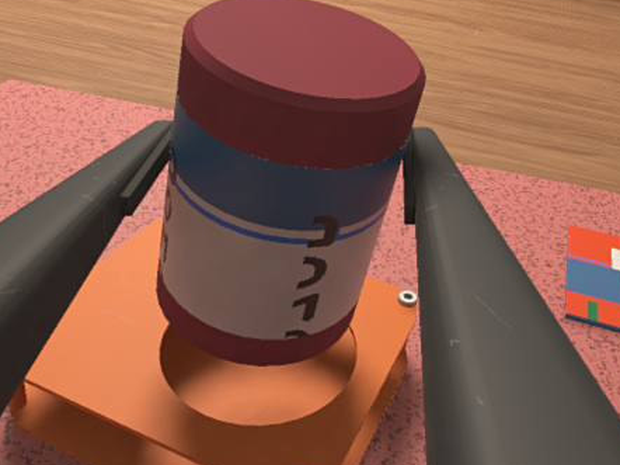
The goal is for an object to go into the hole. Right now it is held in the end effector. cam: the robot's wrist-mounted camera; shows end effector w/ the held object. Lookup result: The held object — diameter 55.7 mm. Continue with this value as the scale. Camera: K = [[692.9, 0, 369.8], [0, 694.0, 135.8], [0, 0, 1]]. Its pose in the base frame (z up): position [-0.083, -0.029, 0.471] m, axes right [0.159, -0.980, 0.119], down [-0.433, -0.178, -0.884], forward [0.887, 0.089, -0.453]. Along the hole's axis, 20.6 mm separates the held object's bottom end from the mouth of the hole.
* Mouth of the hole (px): [260, 344]
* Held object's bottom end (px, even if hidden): [258, 291]
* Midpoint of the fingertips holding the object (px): [293, 130]
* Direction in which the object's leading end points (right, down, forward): [-0.23, 0.84, 0.50]
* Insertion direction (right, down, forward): [-0.12, 0.88, 0.45]
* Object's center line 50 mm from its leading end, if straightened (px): [267, 134]
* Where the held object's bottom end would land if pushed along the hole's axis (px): [254, 345]
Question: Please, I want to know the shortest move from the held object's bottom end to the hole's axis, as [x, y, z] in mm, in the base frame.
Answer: [1.0, -1.5, 0.0]
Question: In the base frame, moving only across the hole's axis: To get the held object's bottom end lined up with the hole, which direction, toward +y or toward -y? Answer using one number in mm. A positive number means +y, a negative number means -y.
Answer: -1
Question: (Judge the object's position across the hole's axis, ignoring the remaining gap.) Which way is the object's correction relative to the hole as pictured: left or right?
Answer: Right
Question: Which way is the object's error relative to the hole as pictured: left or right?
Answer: Left
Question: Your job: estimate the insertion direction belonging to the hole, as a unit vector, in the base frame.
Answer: [0.00, 0.00, -1.00]
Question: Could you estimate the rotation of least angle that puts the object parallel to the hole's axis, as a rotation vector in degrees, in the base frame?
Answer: [-7, 2, 0]
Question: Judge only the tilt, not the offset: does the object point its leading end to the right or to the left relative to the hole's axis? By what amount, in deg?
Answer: Left, 6.2°
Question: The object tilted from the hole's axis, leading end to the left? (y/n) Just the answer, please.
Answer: Yes
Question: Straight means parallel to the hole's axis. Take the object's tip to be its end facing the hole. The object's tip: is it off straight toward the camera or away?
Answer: Away, by 4.2°.
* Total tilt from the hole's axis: 7.5°
